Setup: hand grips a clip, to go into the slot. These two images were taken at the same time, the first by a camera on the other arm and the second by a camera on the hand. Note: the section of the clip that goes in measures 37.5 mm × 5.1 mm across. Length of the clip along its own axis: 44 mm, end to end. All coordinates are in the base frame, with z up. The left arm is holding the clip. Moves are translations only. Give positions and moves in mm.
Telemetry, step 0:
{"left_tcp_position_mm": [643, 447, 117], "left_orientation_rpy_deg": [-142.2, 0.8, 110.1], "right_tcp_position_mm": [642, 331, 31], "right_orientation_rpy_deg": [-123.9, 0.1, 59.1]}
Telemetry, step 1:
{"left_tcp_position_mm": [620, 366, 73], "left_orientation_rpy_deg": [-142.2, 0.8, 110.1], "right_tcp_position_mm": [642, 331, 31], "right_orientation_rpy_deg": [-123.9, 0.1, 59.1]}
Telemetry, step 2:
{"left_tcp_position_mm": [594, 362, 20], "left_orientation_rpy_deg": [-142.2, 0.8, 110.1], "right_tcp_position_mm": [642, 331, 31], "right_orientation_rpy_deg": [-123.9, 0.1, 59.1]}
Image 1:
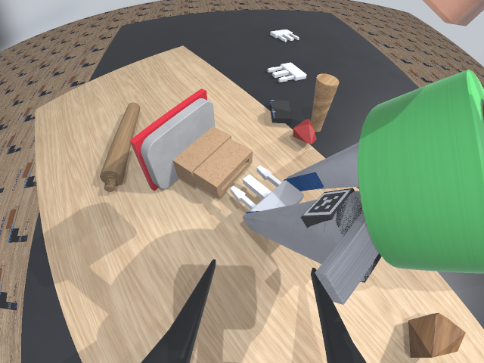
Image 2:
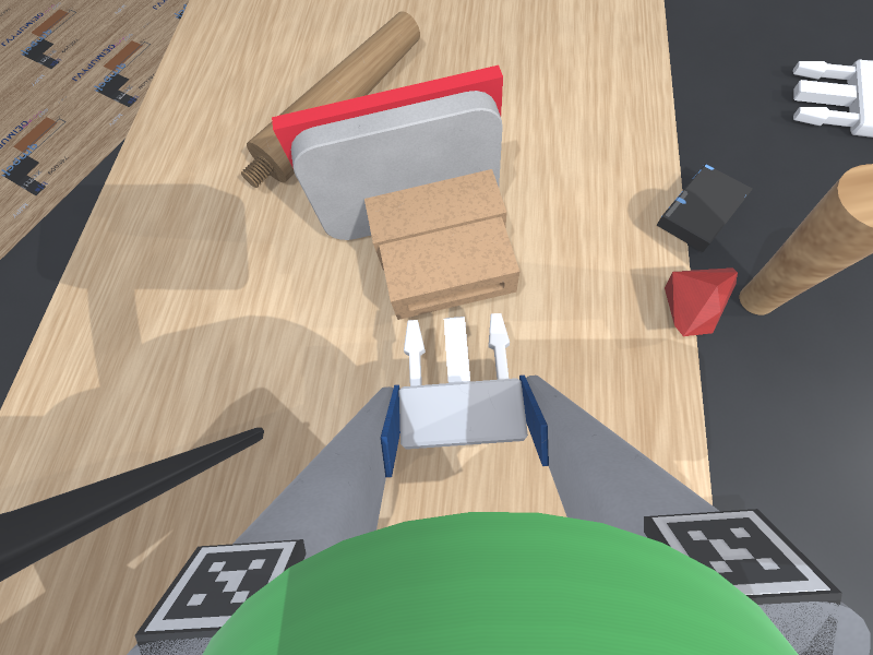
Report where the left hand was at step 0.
[643, 447, 117]
